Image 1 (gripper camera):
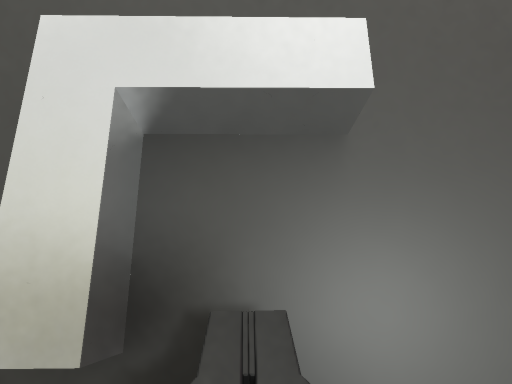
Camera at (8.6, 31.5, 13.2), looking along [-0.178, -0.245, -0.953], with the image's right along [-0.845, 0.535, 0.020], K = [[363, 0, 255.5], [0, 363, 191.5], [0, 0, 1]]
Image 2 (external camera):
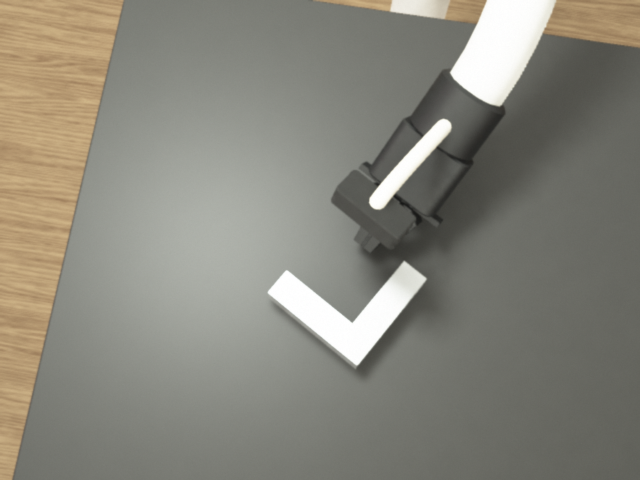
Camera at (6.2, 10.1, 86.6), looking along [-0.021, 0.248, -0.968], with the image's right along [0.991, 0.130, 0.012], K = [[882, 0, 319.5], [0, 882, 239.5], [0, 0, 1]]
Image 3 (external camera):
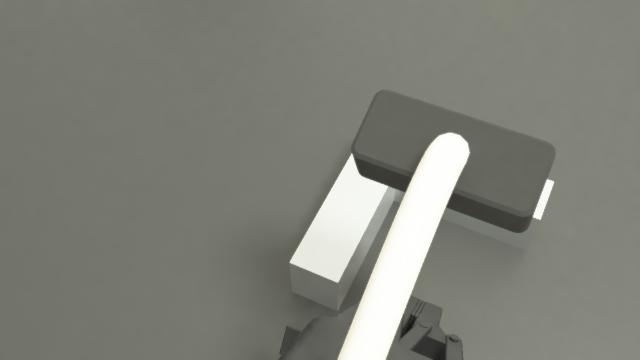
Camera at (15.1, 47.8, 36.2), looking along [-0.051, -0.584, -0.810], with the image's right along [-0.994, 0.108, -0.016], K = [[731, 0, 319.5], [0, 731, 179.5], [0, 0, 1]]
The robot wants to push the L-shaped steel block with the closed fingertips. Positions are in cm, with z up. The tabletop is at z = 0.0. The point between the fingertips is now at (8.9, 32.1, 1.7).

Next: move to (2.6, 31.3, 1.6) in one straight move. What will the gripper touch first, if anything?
Nothing
